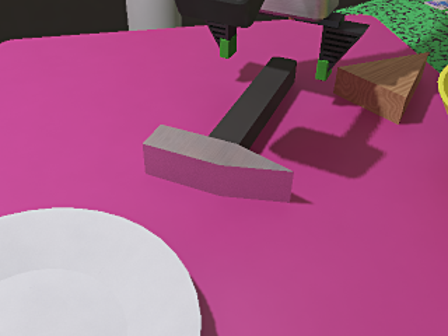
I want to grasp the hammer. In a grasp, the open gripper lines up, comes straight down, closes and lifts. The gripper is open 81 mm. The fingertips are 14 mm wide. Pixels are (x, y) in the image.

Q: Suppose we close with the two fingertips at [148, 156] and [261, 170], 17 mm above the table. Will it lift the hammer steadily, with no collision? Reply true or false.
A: false
